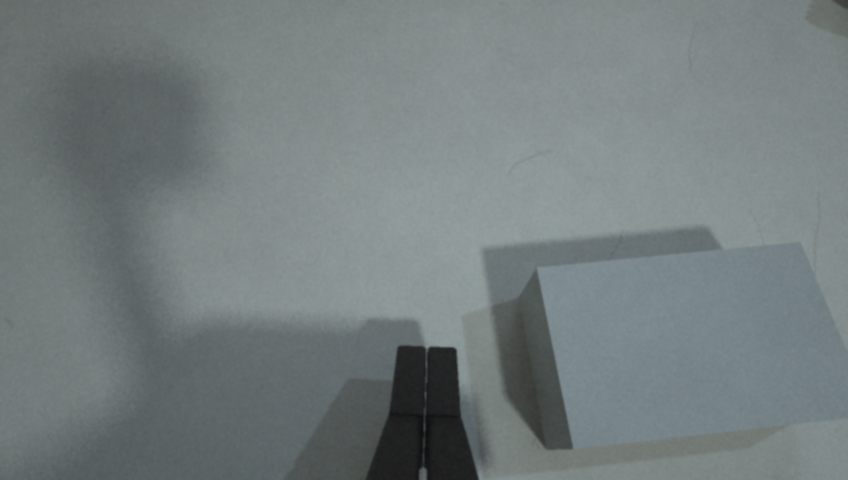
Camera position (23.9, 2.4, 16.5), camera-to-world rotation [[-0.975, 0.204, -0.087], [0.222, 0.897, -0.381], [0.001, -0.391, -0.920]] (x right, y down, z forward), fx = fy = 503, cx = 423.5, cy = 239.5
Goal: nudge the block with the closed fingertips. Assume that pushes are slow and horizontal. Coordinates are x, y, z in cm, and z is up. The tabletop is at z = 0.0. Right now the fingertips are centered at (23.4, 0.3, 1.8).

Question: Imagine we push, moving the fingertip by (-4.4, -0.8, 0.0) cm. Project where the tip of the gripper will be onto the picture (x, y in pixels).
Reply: (564, 311)

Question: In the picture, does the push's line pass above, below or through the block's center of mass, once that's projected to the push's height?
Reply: Above it

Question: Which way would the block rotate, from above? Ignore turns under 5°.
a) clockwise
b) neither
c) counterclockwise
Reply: a
